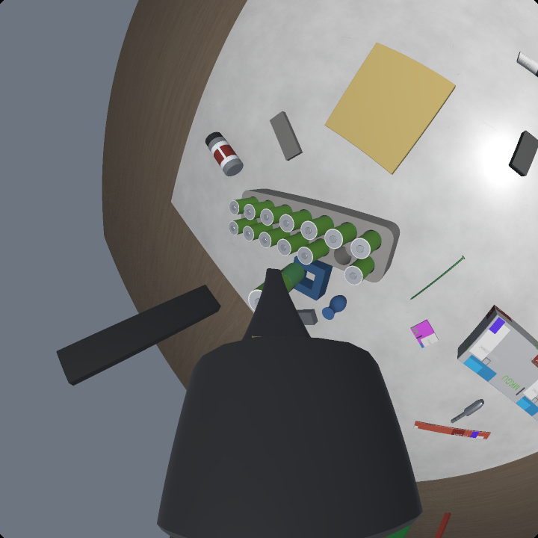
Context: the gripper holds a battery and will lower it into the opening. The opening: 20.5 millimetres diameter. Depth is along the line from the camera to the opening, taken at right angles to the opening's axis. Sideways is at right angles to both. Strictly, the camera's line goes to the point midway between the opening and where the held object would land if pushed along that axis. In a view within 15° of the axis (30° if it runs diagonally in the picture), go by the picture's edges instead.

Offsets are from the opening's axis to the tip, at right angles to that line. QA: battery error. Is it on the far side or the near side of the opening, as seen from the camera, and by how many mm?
Far side, 18 mm
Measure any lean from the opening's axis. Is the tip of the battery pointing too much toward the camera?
No
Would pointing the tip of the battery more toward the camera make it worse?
No
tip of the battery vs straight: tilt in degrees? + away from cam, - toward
+13°
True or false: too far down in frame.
False
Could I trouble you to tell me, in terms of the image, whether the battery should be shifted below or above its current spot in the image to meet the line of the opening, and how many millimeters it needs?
Below, 10 mm
